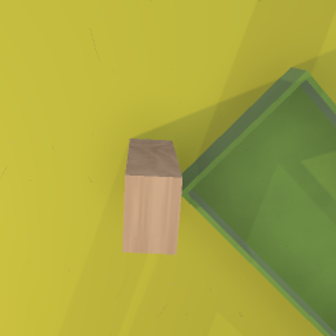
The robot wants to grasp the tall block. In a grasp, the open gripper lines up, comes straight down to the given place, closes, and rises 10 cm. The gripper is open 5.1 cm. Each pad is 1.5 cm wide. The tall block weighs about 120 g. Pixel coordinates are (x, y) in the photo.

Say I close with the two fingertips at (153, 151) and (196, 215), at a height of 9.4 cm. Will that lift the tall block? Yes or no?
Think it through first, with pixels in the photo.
Way in: clear.
The fingers overlap it by 3.0 cm from their tips.
They meet a corner or a slope.
That's too steep for friction to hold.
Answer: No
